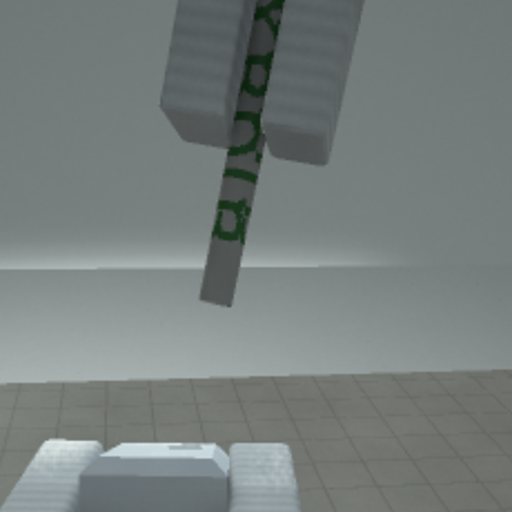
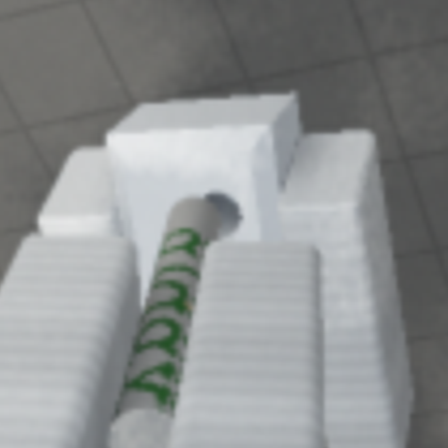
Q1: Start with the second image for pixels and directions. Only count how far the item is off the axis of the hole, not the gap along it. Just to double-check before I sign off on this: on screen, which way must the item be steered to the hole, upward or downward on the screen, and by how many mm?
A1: Downward, 7.0 mm

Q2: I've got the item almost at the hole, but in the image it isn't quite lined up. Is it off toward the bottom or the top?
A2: top

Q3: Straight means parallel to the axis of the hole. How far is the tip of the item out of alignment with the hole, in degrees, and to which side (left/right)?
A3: 11 degrees, left

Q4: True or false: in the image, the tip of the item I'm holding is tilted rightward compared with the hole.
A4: False

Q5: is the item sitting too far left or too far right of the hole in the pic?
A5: too far right

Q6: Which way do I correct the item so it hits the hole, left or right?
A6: left
